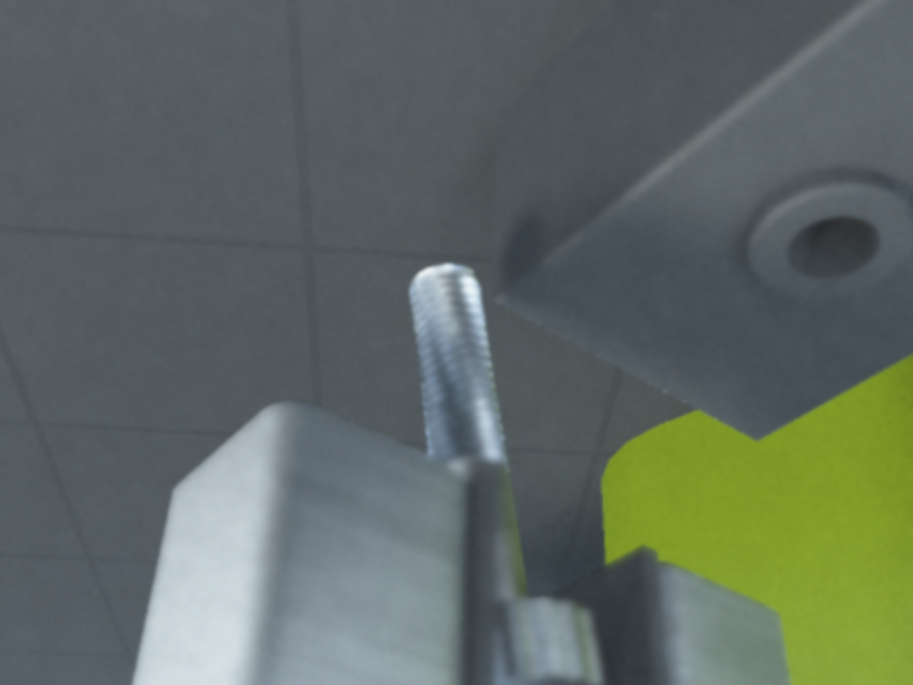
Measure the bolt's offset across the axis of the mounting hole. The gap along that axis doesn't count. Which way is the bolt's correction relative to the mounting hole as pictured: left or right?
Right
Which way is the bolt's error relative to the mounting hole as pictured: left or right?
Left
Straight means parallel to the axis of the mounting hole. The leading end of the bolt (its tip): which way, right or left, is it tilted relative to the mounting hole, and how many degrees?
Left, 7°
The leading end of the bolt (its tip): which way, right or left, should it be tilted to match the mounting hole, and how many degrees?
Right, 7°
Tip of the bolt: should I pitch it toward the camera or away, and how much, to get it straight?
Away, 7°
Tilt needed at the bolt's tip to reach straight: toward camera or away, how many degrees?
Away, 7°
